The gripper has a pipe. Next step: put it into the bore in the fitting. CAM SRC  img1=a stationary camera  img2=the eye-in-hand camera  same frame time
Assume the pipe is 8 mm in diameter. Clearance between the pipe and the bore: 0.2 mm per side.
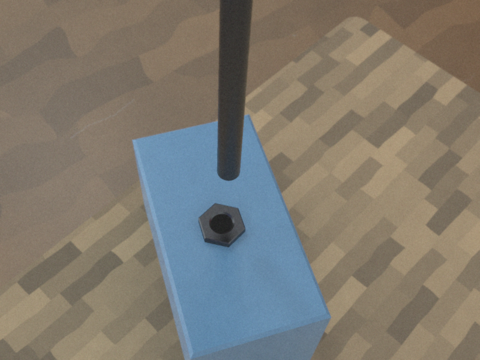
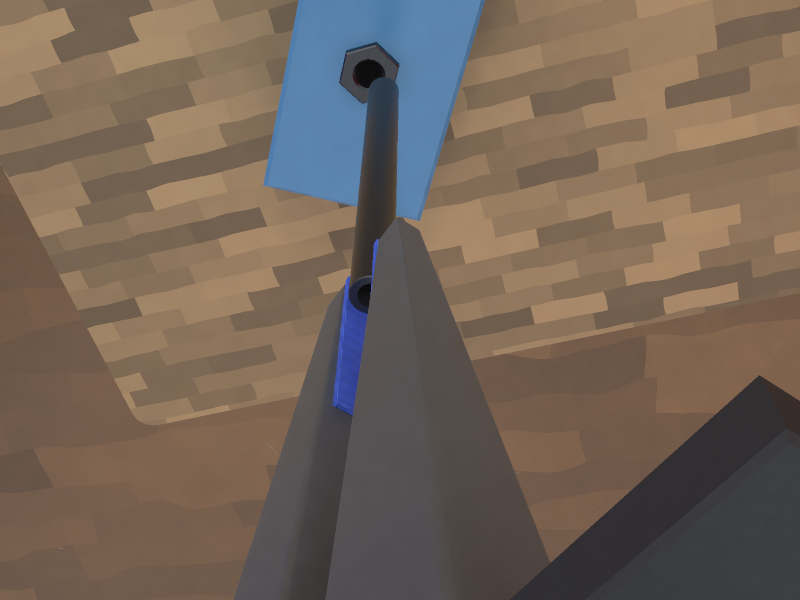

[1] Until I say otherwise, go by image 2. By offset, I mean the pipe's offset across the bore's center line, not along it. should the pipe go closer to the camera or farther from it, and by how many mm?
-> farther from the camera, 4.9 mm

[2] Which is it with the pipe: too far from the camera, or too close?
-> Too close to the camera, 4.9 mm.

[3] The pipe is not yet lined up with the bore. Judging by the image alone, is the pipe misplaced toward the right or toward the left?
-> Toward the right

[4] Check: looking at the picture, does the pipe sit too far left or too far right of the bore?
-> Too far right

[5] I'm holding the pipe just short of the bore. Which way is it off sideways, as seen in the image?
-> Right.
